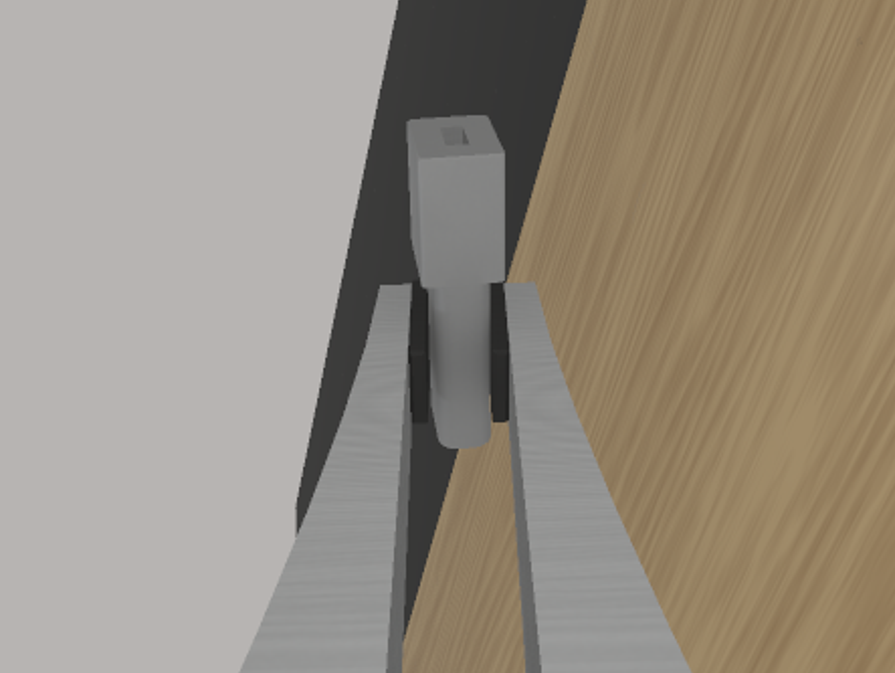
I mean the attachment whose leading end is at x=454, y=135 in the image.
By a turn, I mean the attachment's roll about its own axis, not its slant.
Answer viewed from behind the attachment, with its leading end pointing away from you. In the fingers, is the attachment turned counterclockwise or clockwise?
clockwise
